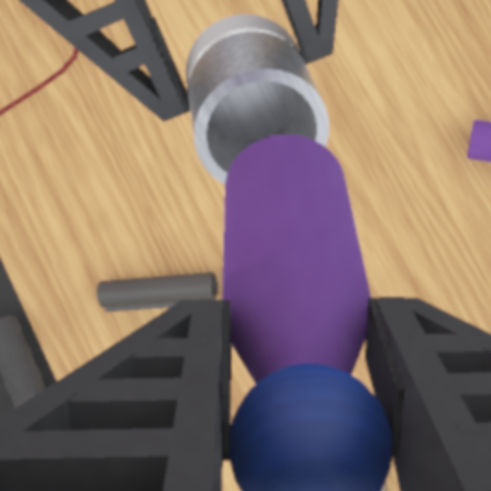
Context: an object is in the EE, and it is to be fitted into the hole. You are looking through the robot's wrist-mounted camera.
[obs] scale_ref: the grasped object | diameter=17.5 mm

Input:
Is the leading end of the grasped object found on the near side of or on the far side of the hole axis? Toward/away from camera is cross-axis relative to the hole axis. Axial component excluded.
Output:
Near side

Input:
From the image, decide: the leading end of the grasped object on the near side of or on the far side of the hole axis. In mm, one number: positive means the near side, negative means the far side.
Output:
3.9

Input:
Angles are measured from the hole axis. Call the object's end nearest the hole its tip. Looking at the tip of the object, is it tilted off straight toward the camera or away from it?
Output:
Away

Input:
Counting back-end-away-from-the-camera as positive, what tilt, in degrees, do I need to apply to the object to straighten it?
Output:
2 degrees

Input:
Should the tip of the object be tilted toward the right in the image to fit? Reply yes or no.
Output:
no

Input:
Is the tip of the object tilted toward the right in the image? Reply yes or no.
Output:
yes

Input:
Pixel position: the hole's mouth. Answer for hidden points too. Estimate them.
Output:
(262, 133)

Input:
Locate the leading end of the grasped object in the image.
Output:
(285, 187)

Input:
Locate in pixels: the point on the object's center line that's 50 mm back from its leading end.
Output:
(310, 452)

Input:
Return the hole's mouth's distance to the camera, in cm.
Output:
14.2 cm

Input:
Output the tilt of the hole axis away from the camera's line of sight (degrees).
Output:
27°

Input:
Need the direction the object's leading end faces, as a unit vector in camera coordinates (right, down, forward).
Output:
[-0.03, -0.58, 0.82]

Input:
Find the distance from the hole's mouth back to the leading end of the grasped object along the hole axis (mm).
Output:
25.6 mm

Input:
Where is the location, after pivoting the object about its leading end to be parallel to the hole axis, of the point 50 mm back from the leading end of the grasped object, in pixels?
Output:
(365, 449)
